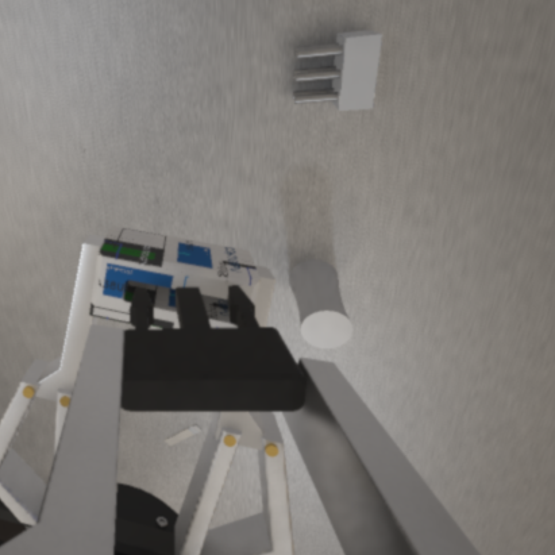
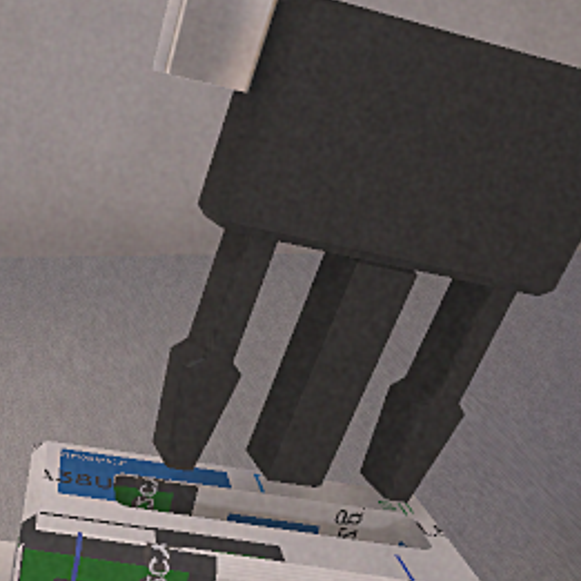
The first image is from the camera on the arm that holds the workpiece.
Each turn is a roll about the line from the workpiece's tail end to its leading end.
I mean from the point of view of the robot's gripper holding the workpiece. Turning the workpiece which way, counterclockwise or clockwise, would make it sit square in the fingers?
clockwise
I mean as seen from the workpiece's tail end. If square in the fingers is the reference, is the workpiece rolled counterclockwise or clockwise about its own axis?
counterclockwise
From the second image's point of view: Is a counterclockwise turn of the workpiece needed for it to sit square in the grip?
no
